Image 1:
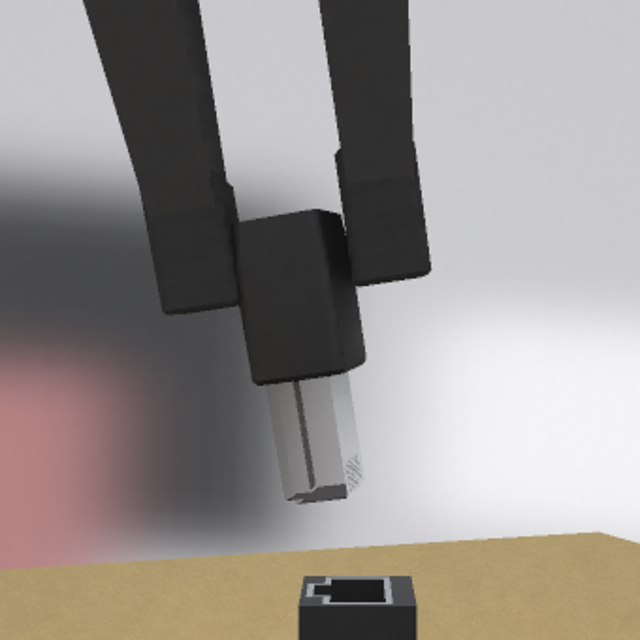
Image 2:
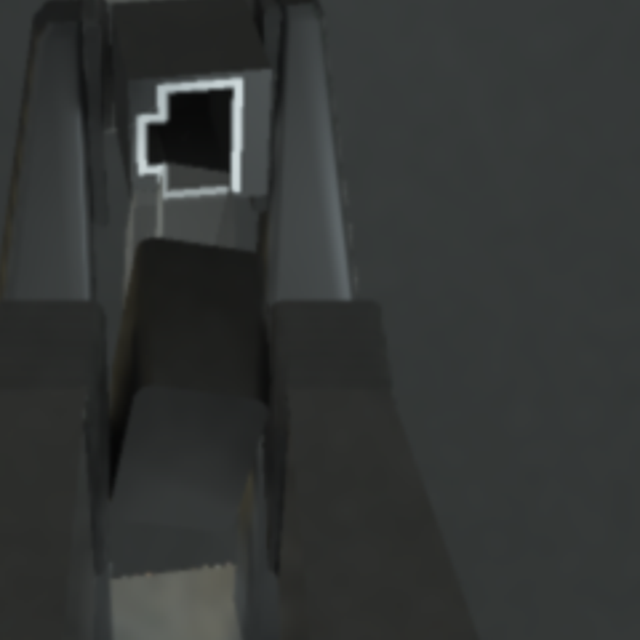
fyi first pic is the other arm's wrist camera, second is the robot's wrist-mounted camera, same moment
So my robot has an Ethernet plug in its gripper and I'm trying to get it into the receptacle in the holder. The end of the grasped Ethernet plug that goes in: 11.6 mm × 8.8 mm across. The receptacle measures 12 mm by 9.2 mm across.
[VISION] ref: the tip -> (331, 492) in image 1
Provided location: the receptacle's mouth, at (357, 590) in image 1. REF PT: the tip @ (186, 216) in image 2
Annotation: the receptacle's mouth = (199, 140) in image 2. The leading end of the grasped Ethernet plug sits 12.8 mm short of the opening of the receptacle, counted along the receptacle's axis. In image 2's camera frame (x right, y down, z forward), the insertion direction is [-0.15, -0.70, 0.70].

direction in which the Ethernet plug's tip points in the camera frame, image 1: [0.15, 0.96, 0.22]
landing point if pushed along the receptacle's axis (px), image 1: (331, 590)
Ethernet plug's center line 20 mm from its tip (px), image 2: (186, 351)
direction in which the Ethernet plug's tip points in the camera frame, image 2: [0.00, -0.71, 0.71]
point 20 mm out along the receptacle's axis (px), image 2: (233, 255)
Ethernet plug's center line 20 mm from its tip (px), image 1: (306, 333)

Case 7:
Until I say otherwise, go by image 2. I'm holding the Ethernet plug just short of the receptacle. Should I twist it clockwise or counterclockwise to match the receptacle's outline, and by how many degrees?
Counterclockwise, 10 degrees.

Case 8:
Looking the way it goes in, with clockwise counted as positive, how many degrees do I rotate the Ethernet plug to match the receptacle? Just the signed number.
-10
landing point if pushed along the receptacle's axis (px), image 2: (168, 144)
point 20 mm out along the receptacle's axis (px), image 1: (357, 436)

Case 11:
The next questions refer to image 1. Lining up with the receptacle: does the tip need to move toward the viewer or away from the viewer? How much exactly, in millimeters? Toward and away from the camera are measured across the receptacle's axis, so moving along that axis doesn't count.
0.1 mm away
